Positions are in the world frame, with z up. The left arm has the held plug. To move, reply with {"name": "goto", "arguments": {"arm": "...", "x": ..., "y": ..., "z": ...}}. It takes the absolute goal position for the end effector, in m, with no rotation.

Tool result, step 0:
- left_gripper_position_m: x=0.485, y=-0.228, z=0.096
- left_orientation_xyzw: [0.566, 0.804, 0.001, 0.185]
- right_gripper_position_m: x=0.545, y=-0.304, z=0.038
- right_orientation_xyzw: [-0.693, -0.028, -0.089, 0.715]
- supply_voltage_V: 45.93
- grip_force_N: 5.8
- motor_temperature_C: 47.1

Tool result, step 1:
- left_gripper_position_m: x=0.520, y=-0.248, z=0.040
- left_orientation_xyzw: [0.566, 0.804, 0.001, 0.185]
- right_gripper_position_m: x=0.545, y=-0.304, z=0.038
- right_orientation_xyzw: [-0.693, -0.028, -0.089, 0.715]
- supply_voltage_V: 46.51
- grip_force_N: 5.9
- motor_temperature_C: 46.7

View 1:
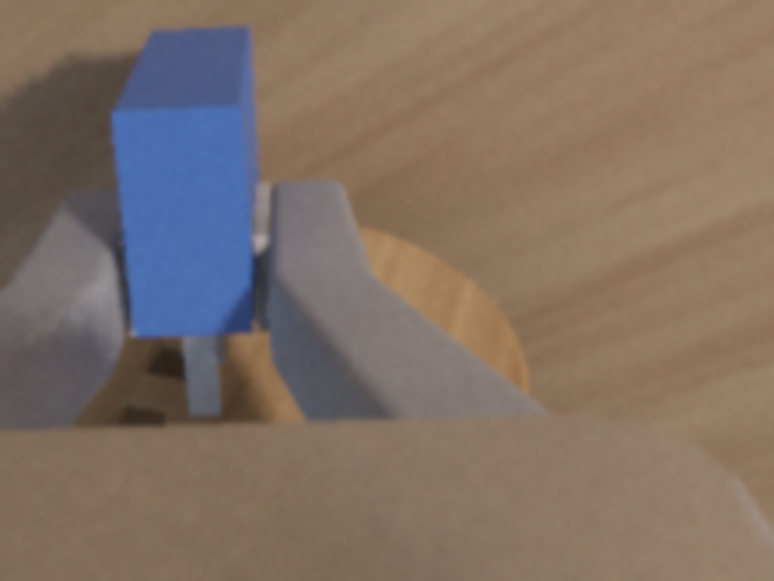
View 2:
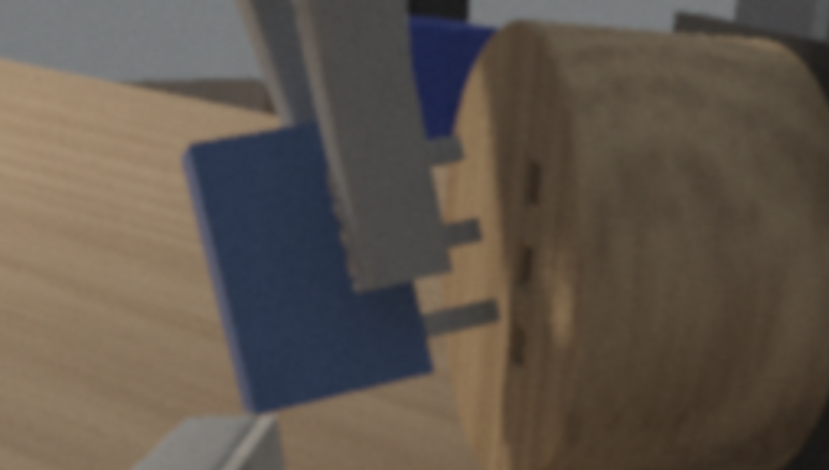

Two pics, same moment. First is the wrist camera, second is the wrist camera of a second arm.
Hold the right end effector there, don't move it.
{"name": "goto", "arguments": {"arm": "right", "x": 0.545, "y": -0.304, "z": 0.038}}
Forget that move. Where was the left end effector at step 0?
x=0.485, y=-0.228, z=0.096
